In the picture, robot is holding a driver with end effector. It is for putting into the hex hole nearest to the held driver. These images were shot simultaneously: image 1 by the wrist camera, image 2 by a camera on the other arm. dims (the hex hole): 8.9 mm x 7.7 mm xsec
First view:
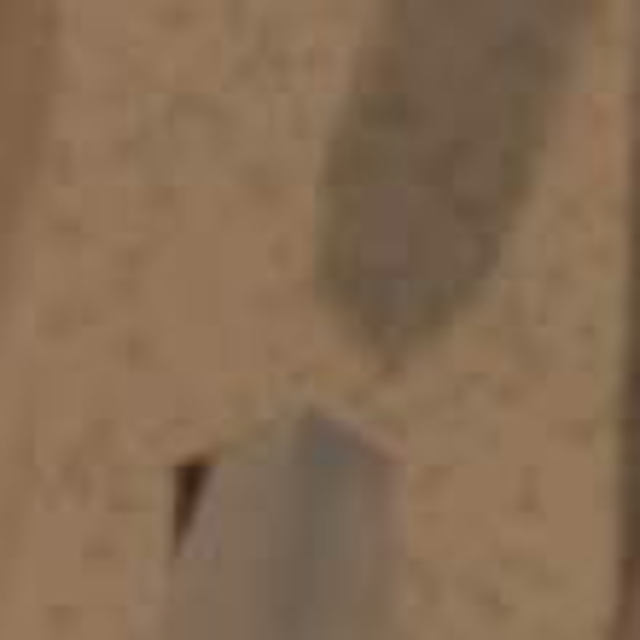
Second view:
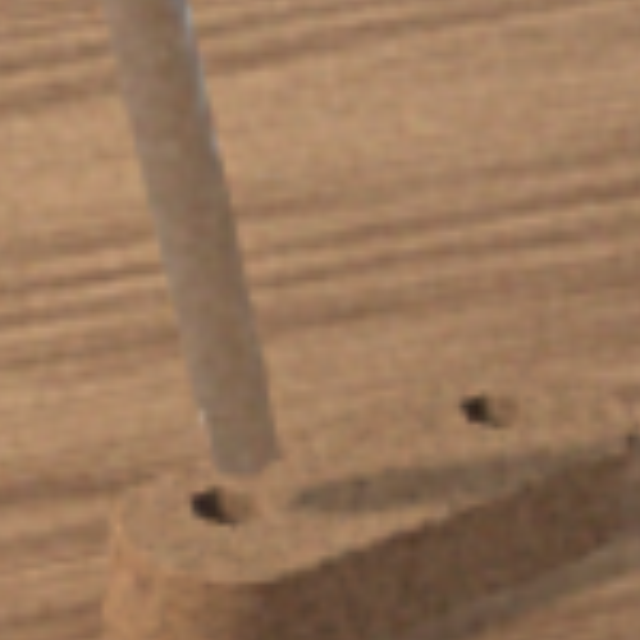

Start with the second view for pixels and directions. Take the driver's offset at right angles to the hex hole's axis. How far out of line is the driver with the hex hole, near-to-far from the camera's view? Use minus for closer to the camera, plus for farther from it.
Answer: -1.3 mm
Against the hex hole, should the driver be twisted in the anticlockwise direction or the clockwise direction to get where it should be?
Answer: clockwise
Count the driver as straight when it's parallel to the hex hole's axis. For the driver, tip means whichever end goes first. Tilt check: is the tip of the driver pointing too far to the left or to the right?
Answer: right
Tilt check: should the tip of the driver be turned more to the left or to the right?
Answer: left
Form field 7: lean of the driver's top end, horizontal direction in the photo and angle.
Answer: Left, 14°
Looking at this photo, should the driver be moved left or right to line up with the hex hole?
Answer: It should be moved left.
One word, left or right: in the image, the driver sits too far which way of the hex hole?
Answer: right
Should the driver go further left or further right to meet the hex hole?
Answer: left
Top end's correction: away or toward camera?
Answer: away
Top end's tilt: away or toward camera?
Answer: toward
